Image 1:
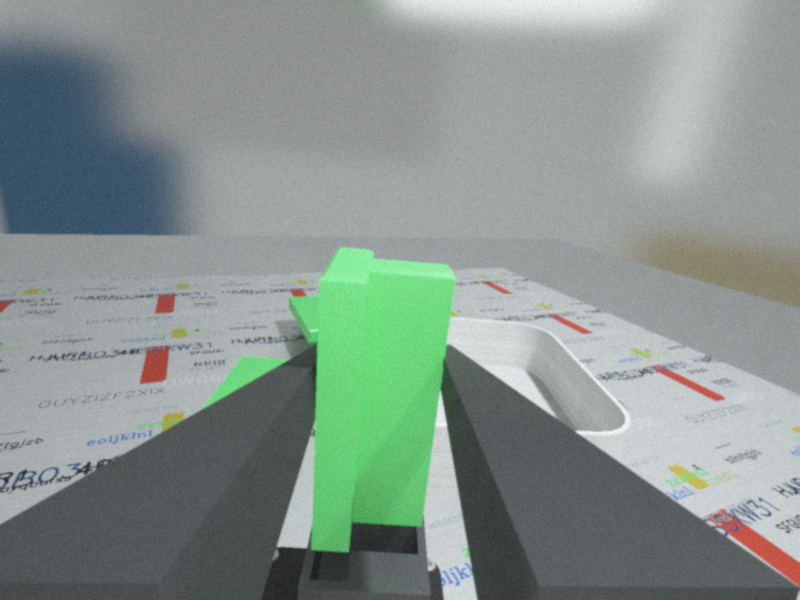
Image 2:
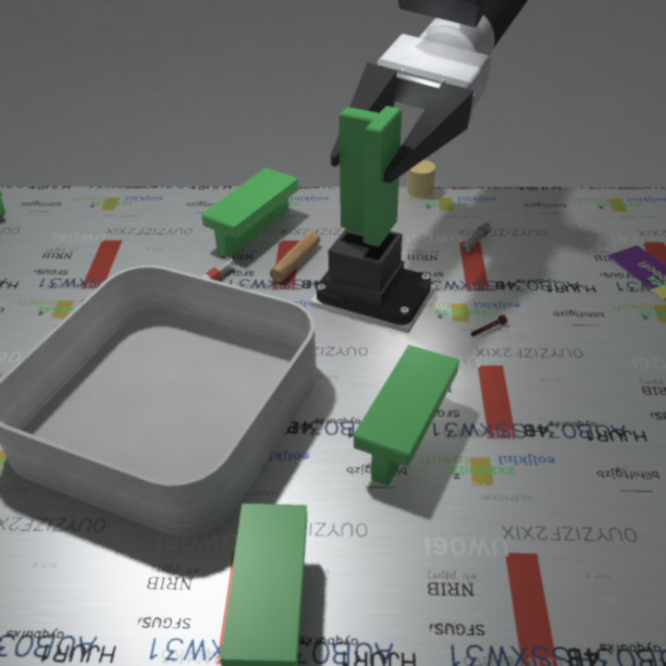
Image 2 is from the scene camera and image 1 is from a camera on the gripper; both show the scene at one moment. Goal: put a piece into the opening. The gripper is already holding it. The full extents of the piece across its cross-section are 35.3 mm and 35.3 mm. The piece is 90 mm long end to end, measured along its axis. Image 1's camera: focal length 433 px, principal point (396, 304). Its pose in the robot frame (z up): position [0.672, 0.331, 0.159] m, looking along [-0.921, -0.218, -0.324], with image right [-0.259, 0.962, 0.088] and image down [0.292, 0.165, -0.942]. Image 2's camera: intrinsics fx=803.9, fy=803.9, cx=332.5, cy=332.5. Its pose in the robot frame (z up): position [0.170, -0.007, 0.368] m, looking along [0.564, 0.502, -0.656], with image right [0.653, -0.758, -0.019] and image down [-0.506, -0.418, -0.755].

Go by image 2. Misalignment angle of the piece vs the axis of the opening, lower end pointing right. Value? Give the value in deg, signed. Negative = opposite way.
0
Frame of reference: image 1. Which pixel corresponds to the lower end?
(370, 512)
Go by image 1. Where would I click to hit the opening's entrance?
(368, 536)
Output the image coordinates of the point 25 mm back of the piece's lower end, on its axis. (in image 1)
(375, 453)
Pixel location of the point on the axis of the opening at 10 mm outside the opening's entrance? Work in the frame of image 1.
(370, 514)
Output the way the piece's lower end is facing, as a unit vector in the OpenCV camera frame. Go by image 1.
[-0.09, 0.94, 0.32]
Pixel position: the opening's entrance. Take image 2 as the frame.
(365, 241)
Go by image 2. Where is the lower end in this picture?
(365, 229)
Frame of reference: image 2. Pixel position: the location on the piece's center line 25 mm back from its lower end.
(366, 199)
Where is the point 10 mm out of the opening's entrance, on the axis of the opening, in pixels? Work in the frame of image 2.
(365, 230)
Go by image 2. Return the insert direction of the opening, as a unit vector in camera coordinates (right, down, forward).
[0.02, 0.75, 0.66]
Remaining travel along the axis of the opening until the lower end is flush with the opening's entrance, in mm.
11 mm
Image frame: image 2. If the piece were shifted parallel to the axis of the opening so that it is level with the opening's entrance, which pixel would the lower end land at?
(365, 242)
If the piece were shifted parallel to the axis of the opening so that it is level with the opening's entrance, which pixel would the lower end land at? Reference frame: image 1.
(368, 536)
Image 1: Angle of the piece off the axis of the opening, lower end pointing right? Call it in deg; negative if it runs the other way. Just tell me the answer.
0
